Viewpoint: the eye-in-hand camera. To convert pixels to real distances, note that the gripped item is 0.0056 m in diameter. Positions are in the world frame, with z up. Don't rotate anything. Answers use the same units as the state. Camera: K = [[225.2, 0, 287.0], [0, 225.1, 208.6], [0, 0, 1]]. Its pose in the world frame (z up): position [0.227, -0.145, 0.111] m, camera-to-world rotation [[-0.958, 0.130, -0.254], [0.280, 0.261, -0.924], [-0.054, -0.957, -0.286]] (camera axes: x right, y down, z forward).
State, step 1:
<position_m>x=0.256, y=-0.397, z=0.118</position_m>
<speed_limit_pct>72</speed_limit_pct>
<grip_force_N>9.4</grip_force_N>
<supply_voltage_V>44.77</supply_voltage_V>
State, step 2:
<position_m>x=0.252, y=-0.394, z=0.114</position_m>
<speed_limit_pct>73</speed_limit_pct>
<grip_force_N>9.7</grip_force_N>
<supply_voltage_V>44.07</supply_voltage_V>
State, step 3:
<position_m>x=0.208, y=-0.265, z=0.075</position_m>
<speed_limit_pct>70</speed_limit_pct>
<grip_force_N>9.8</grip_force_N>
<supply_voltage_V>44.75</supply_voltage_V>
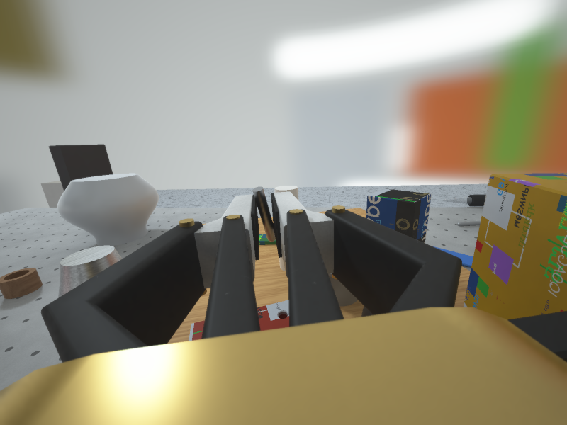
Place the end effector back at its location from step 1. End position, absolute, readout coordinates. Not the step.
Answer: x=0.256, y=-0.397, z=0.118
